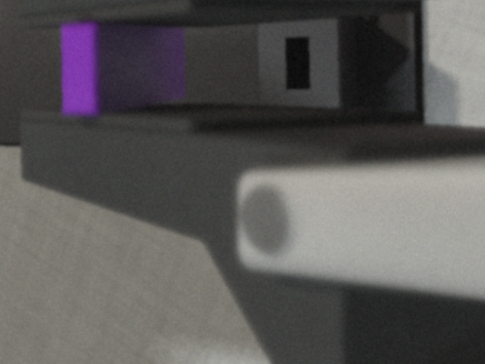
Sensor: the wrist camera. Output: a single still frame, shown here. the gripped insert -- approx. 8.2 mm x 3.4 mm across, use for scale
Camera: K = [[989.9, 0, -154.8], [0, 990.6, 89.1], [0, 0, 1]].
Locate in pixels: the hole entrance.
[297, 63]
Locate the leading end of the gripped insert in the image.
[171, 63]
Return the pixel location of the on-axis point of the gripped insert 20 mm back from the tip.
[123, 66]
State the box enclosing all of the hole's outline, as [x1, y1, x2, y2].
[284, 36, 310, 89]
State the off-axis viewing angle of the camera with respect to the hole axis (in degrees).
10°
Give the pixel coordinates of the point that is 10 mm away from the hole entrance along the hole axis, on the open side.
[284, 63]
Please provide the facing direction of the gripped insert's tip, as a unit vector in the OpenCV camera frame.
[0.53, -0.04, 0.85]
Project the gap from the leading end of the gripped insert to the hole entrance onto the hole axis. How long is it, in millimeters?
Hard to tell from nearly end-on: probably 35 to 53 mm. A look from the side would settle it.
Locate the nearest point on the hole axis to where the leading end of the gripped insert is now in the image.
[213, 66]
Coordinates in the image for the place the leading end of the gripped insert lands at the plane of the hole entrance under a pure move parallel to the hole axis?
[264, 61]
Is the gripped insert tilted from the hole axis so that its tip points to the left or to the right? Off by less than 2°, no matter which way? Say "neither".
left
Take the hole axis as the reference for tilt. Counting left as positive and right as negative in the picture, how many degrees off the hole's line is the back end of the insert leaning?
-3°
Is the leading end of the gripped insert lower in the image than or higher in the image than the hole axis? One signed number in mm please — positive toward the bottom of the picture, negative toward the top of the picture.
-0.3
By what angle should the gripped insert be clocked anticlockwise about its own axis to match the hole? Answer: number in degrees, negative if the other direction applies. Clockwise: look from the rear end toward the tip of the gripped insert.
1
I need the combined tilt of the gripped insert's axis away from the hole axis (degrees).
3°
